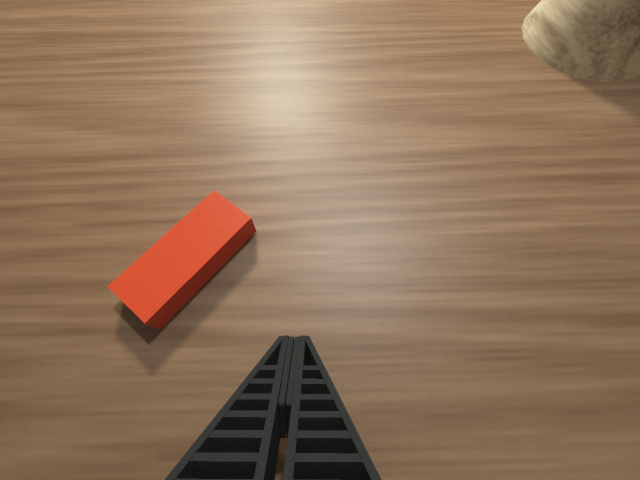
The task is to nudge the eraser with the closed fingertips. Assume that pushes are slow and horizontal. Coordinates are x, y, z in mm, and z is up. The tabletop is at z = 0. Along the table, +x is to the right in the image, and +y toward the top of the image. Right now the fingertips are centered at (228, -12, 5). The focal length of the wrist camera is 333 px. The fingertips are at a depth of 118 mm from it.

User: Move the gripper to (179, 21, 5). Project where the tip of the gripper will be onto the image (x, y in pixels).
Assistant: (175, 264)

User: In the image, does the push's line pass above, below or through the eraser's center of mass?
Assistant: Below it

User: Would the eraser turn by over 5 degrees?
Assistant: Yes.

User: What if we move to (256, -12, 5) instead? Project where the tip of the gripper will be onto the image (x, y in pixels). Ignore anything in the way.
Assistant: (374, 350)

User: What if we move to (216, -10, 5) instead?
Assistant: (261, 345)

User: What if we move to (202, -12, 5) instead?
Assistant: (222, 350)

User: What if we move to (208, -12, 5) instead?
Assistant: (237, 350)
